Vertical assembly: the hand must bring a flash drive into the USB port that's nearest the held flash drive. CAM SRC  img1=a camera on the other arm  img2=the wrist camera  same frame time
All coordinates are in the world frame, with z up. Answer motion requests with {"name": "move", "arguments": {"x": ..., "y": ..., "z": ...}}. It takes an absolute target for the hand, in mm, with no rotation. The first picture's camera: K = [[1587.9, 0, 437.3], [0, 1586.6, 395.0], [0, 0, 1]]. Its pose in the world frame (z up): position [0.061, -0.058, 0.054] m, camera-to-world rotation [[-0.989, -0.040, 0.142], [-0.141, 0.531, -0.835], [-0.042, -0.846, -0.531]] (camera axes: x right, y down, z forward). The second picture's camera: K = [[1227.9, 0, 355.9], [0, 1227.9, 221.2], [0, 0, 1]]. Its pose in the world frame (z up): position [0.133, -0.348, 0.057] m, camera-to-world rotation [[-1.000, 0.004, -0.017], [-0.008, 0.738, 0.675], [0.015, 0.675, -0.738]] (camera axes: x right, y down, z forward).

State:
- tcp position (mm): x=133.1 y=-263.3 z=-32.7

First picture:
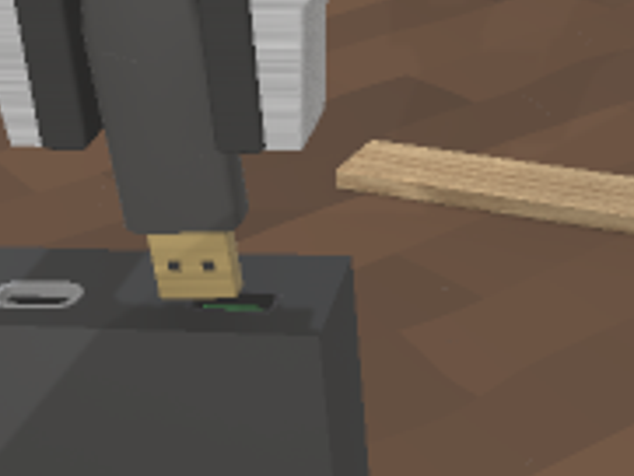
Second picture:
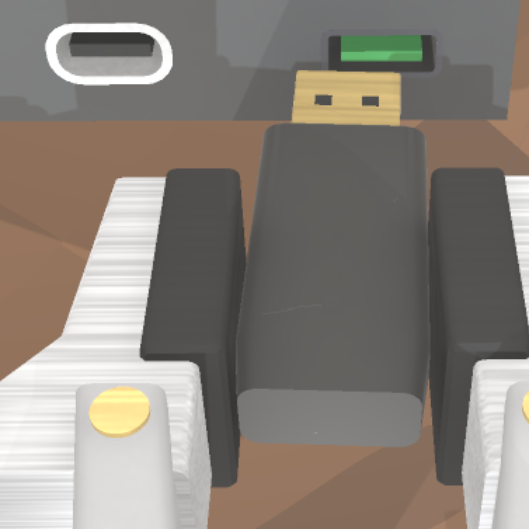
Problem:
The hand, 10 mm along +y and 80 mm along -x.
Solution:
{"name": "move", "arguments": {"x": 53.1, "y": -253.3, "z": -32.7}}
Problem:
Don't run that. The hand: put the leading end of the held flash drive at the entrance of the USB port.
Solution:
{"name": "move", "arguments": {"x": 129.2, "y": -265.8, "z": -35.5}}
